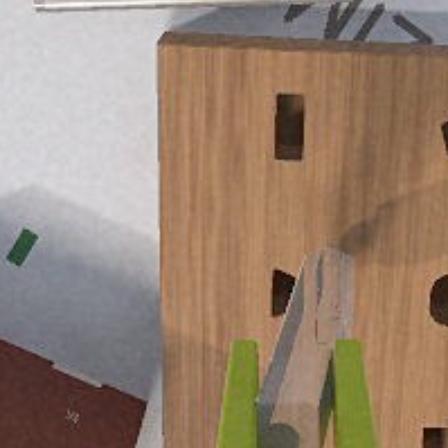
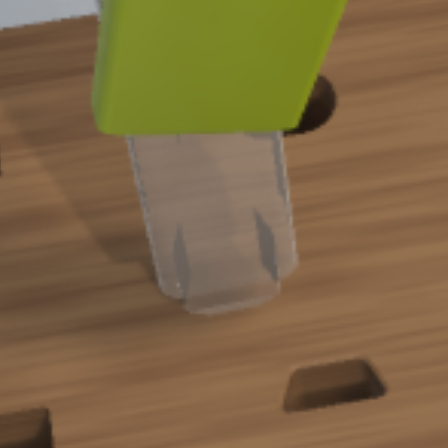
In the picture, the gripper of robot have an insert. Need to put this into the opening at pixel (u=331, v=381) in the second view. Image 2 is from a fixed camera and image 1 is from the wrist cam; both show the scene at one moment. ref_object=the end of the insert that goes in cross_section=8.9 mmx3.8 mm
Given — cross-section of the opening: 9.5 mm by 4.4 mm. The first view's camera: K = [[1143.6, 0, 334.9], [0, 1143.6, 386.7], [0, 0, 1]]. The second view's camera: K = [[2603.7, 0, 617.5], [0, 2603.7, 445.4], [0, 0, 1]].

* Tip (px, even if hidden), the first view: (335, 261)
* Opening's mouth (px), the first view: (284, 294)
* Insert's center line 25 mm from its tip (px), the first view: (320, 314)
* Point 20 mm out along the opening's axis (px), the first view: (282, 334)
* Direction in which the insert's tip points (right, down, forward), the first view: [0.10, -0.45, 0.89]
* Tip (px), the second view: (232, 300)
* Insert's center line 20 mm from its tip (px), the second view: (215, 202)
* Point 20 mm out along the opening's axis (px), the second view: (309, 267)
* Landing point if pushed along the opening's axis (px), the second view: (234, 310)
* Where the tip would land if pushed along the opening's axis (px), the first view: (335, 257)
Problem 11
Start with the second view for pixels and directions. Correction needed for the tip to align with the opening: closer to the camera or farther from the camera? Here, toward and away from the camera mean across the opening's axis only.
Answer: Closer
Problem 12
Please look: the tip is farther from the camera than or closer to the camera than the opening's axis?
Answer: Farther
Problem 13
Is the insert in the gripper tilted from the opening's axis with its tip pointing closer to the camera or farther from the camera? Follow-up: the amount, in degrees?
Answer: 7° farther
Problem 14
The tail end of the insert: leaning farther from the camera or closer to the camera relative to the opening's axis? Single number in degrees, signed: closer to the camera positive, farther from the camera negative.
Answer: 7
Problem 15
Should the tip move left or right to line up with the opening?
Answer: Right
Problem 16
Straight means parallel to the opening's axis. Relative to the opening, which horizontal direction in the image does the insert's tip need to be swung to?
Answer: Right
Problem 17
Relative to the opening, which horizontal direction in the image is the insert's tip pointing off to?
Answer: Left
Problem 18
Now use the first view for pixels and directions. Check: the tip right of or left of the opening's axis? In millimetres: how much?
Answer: 9.6 mm right
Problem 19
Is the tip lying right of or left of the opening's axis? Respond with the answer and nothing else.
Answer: Right
